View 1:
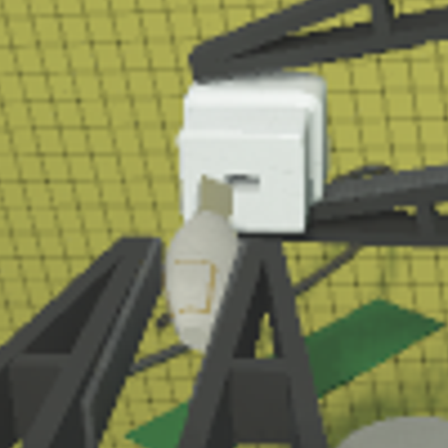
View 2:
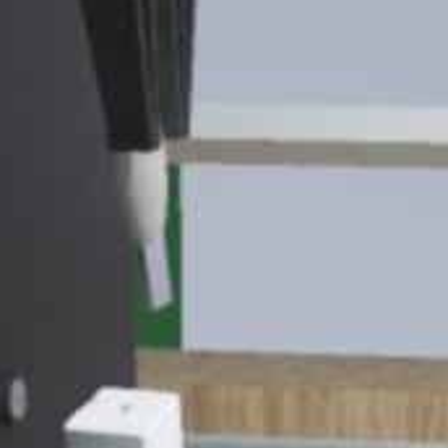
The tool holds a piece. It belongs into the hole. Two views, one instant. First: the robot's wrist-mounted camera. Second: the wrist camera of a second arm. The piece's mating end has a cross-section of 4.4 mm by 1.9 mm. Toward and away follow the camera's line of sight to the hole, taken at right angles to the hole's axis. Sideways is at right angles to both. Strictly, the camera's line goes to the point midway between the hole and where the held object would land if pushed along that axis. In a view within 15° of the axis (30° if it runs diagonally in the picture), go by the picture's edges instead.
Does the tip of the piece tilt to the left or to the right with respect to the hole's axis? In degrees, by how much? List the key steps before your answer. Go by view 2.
Tip at (158, 304)
20 mm back along its center line: (141, 181)
If it were straight, that would be at (149, 178)
The difference has a component of 8.6 px to the left
At about 6.53 px/mm, that's 8.6 / 6.53 = 1.3 mm
Its back end leans asin(1.3 / 20) = 4° that way, so its tip points to the right
=> 4° right

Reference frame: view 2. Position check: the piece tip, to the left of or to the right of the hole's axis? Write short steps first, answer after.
Tip at (158, 304), hole at (122, 409)
Gap along the axis ≈ 19.4 mm
Pushed straight in, it lands at (167, 412)
Its miss has a component of 44.0 px to the right
Scale that way ≈ 5.68 px/mm
Offset = 44.0 / 5.68 = 7.7 mm
=> Right

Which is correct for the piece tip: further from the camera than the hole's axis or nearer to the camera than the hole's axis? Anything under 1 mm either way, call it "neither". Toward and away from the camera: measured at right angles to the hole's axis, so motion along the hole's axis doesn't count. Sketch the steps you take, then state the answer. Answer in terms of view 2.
View 2: tip at (158, 304), hole at (122, 409)
View 1: tip at (215, 186), hole at (242, 184)
Let g be the gap along the axis, d the offset away from view 2's camera, and s the offset to the right in view 2
s ≈ 7.8 mm
In view 2 it looks 16.6 mm out along the axis: 0.92 g + 0.39 d - 0.01 s = 16.6
In view 1 it looks -3.1 mm across the axis (right is positive): -0.75 d - 0.66 s = -3.1
Solving: g = 19.3 mm, d = -2.7 mm
=> Nearer

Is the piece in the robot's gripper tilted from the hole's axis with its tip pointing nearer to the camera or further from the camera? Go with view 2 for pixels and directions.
Further
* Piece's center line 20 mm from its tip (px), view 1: (208, 258)
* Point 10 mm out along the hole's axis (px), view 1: (232, 213)
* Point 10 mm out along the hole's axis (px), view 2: (117, 356)
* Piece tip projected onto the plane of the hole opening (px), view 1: (236, 130)

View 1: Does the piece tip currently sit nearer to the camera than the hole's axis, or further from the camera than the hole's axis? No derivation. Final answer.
Nearer

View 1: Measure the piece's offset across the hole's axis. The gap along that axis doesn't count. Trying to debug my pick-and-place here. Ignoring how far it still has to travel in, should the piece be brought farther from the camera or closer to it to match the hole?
Farther
